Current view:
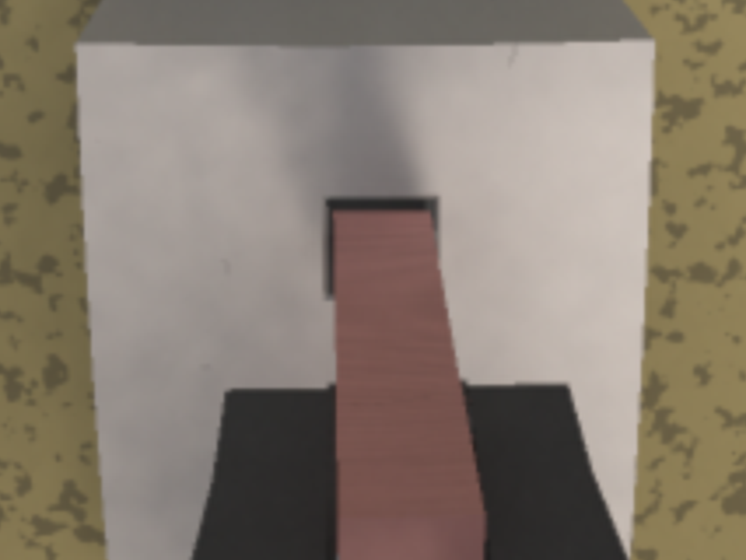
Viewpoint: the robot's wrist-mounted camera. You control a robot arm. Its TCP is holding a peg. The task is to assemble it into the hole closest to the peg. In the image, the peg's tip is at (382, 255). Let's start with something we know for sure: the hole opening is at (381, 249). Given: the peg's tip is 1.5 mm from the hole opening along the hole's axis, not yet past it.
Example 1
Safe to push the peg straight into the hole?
Yes. It's lined up and straight, so push it straight in.
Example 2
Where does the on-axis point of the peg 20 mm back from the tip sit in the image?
(391, 359)
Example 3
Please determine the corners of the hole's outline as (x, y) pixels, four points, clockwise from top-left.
(326, 200), (435, 199), (435, 296), (327, 297)
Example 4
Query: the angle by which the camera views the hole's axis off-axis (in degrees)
23
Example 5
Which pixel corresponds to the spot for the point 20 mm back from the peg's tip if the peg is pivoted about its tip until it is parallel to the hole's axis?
(391, 359)
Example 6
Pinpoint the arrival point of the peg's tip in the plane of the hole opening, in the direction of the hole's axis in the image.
(381, 248)
